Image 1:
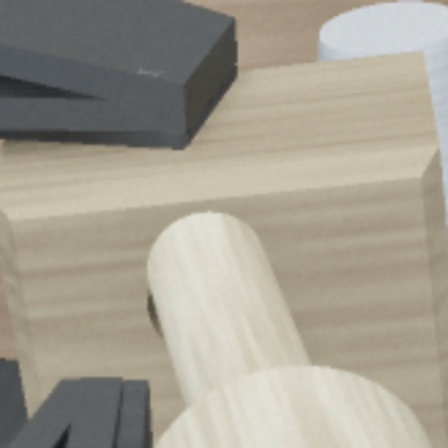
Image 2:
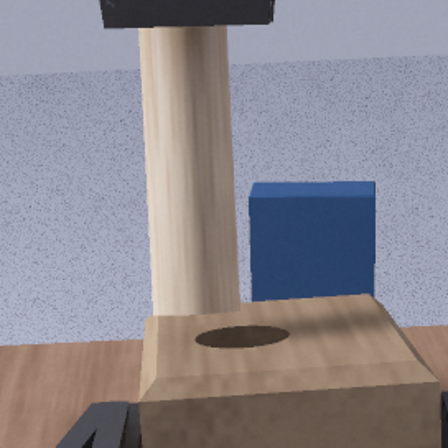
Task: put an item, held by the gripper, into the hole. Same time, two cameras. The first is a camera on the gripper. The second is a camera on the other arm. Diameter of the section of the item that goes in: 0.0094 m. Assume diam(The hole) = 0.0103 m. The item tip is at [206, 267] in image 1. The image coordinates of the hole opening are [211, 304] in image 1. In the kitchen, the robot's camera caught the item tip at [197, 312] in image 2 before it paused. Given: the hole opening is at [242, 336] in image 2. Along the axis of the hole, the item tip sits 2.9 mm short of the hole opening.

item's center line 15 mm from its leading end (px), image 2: [190, 173]

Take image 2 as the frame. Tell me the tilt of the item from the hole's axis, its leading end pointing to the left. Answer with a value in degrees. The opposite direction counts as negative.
1

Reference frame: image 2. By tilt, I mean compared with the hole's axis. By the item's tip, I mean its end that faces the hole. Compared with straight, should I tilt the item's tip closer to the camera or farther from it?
Farther from the camera.

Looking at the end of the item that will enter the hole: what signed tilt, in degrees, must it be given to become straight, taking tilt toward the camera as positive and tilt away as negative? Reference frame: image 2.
-10°
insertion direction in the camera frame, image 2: [0.07, 0.97, 0.22]
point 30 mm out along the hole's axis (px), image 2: [224, 53]
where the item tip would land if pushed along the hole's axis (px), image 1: [207, 251]
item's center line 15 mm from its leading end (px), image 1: [236, 353]

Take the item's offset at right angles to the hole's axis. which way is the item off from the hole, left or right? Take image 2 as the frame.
left

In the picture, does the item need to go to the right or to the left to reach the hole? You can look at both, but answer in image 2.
It needs to go to the right.

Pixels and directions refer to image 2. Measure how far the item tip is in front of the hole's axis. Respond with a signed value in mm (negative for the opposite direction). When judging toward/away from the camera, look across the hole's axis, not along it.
-0.2
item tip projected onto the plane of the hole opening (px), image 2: [198, 338]
